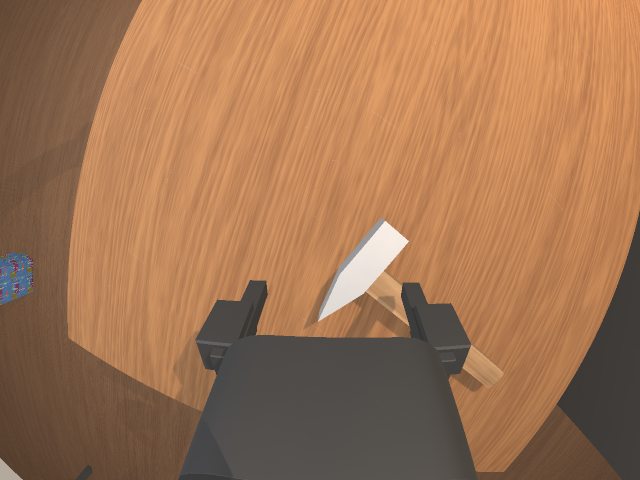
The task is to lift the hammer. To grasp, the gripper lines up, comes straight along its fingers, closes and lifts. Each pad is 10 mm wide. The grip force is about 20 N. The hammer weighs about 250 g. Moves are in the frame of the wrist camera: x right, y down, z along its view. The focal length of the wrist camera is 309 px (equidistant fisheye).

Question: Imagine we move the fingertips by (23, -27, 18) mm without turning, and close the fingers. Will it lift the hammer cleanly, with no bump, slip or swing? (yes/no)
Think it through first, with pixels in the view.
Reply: Open fingertips: (304, 243) and (426, 245)
Their height above the table: 12 mm
Way in: clear.
The fingers overlap it by 11 mm from their tips.
Width at the pads: 33 mm
Once gripped, the pads press on it head-on.
Weight: about 250 g
Center of mass: (373, 273)
The pads can hold that.
Answer: yes

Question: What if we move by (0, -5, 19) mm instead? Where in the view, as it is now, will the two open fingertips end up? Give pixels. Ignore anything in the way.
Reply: (271, 275) and (394, 277)
